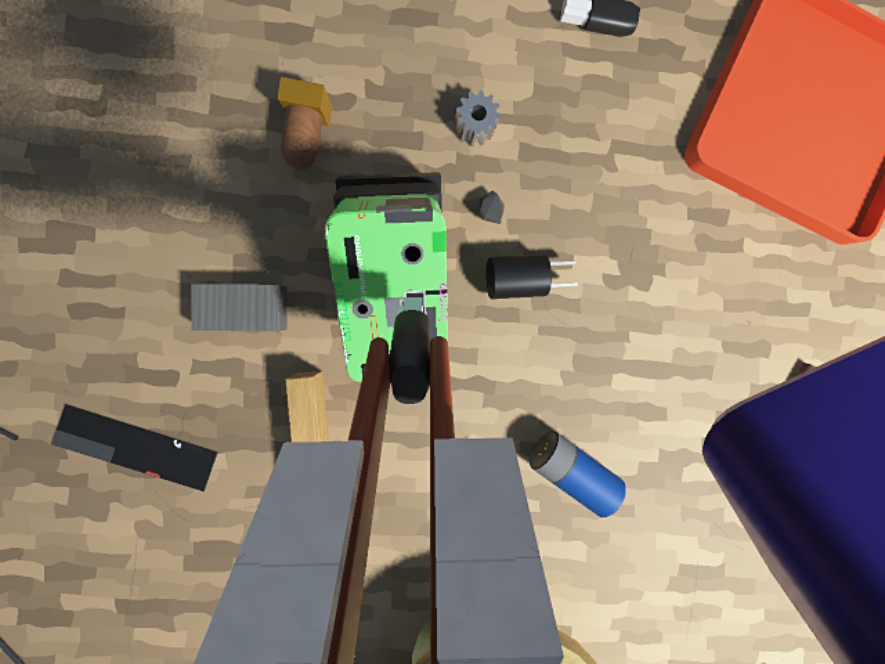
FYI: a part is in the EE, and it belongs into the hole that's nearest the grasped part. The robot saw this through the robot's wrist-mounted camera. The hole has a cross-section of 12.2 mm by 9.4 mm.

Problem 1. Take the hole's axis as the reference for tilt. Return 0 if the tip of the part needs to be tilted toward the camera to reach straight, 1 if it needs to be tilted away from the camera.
1
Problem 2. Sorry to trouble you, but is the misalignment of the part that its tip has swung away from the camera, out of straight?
No
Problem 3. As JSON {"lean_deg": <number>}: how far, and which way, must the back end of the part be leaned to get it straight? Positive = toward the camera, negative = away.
{"lean_deg": 3}
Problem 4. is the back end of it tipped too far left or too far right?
left
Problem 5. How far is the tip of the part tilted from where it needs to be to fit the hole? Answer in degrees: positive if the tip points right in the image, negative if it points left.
+3°
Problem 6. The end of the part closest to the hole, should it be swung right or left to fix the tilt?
It should be swung left.
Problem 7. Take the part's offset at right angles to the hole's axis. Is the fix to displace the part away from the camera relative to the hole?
Yes
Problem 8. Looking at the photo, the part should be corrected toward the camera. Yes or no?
No
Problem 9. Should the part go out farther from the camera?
Yes
